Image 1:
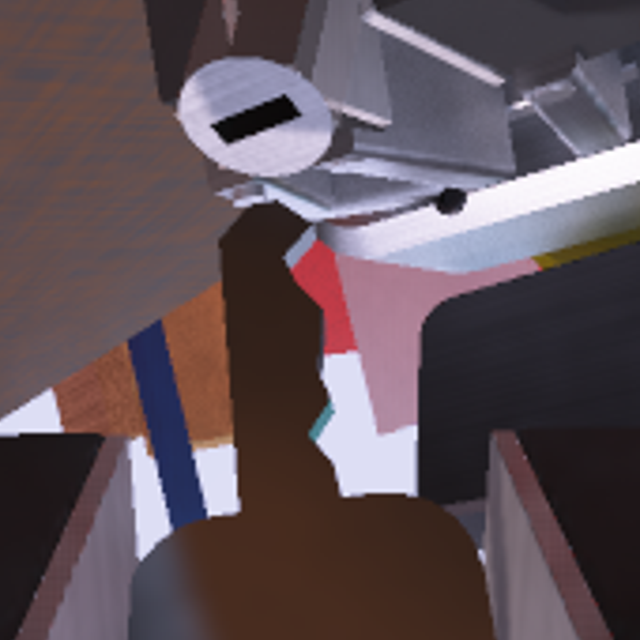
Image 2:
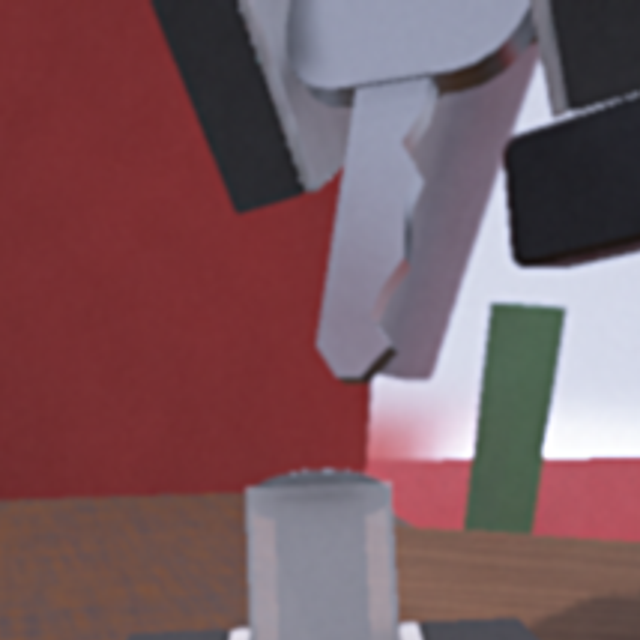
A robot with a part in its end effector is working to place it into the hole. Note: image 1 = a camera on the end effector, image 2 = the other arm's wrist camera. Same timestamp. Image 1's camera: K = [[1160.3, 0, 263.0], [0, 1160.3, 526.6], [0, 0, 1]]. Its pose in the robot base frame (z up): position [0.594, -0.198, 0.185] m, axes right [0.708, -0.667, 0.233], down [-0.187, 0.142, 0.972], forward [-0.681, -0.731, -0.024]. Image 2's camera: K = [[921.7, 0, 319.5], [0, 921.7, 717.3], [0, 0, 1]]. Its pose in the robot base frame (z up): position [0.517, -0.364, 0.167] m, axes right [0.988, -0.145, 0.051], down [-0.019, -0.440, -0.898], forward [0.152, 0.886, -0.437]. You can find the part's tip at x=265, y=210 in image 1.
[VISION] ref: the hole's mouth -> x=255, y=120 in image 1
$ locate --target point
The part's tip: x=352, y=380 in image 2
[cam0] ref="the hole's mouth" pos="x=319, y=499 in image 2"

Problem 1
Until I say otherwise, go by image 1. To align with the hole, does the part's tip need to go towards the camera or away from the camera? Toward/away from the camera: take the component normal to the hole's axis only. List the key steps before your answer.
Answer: Image 1: tip at x=265, y=210, hole at x=255, y=120
Image 2: tip at x=352, y=380, hole at x=319, y=499
Let g be the gap along the axis, d the offset away from image 1's camera, and s the offset to the right in image 1
s ≈ 2.6 mm
In image 1 it looks 6.6 mm out along the axis: 0.72 g + 0.7 d - 0.01 s = 6.6
In image 2 it looks 3.6 mm across the axis (right is positive): -0.7 d + 0.72 s = 3.6
Solving: g = 11.6 mm, d = -2.5 mm
Answer: Away
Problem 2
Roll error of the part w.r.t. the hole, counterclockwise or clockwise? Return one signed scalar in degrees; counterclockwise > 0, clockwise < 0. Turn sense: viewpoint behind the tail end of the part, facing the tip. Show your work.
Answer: Across its tip, its midline runs from x=251, y=213 to x=279, y=208
Matched to the hole, that would run from x=253, y=216 to x=277, y=204
So it's rolled about 25° clockwise
Answer: -25
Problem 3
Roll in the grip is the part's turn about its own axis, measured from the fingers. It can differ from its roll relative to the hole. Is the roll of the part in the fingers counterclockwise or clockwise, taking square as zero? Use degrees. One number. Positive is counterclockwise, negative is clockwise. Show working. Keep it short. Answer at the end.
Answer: Across its tip, its midline runs from x=251, y=213 to x=279, y=208
Square in the fingers, that would run from x=251, y=211 to x=279, y=209
So it's rolled about 8° counterclockwise
Answer: 8
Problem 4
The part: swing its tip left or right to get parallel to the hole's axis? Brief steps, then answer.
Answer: Tip at x=265, y=210
30 mm back along its center line: x=297, y=545
If it were straight, that would be at x=190, y=536
The difference has a component of 106.1 px right
At about 14.03 px/mm, that's 106.1 / 14.03 = 7.6 mm
Its tail end leans asin(7.6 / 30) = 15° that way, so its tip points left
Answer: Right
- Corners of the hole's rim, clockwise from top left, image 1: x=209, y=124, x=286, y=93, x=303, y=115, x=227, y=145
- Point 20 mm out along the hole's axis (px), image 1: x=211, y=302
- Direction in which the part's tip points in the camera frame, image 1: [-0.08, -0.91, 0.41]
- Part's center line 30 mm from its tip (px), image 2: x=402, y=63
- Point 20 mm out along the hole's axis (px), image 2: x=311, y=301
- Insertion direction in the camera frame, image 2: [0.04, 0.99, -0.13]
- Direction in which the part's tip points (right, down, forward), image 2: [-0.16, 0.99, 0.04]
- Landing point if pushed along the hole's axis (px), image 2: x=357, y=498
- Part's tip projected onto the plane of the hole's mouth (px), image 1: x=289, y=106
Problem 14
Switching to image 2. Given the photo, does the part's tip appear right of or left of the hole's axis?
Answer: Right
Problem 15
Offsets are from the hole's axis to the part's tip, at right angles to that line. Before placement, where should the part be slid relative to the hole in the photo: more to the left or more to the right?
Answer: It should be slid more to the left.
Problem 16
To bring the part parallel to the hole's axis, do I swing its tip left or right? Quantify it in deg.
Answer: Right, 11 degrees
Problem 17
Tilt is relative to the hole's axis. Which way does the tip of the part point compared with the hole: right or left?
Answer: Left
